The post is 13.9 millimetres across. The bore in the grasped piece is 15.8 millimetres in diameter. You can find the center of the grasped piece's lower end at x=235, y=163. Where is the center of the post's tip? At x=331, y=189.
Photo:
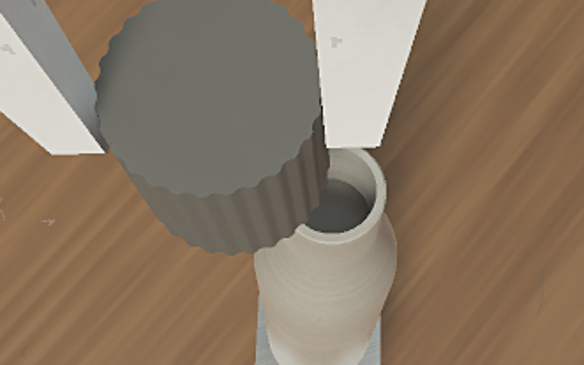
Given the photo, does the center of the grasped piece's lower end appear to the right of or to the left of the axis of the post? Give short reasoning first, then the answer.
Lower end at x=235, y=163, post at x=331, y=189
Gap along the axis ≈ 17.7 mm
Pushed straight on, it lands at x=244, y=206
Its miss has a component of 88.5 px left
Scale that way ≈ 8.0 px/mm
Offset = 88.5 / 8.0 = 11.1 mm
So: Left
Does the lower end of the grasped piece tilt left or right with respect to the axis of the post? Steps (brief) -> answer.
Lower end at x=235, y=163
20 mm back along its center line: x=213, y=97
If it were straight, that would be at x=223, y=97
The difference has a component of 10.2 px left
At about 10.95 px/mm, that's 10.2 / 10.95 = 0.9 mm
Its rear end leans asin(0.9 / 20) = 3° that way, so its lower end points right
So: Right
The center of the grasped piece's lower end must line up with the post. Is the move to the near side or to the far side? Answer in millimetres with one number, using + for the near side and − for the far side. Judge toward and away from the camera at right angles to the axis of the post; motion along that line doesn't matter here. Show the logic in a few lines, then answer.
Lower end at x=235, y=163, post at x=331, y=189
Gap along the axis ≈ 17.7 mm
Pushed straight on, it lands at x=244, y=206
Its miss has a component of 11.8 px to the near side
Scale that way ≈ 7.7 px/mm
Offset = 11.8 / 7.7 = 1.5 mm
So: -1.5
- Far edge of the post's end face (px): x=328, y=138
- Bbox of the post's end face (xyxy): [277, 138, 386, 243]
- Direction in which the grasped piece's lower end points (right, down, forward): [-0.01, 0.35, 0.94]
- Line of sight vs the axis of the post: 16°
